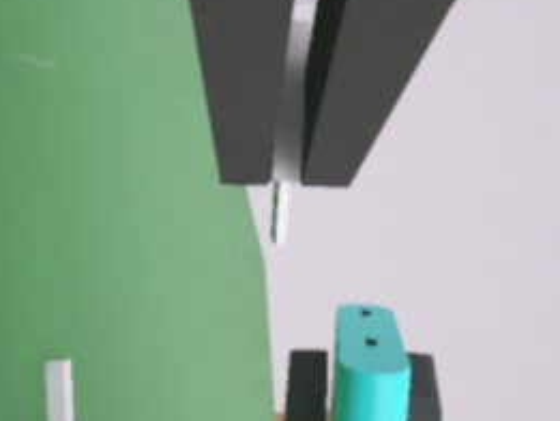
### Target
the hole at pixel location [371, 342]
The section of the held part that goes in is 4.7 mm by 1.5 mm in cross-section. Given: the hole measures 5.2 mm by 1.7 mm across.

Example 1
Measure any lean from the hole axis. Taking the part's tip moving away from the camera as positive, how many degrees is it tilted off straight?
-11°

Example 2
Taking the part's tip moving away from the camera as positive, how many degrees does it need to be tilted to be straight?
11°

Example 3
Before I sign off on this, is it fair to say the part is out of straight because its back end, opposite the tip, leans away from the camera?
Yes

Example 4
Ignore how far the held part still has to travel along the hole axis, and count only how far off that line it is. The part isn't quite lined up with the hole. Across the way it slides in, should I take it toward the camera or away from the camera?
away

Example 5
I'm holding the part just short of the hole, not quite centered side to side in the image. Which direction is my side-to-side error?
Leftward.

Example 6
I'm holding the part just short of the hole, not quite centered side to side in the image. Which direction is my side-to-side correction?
Rightward.
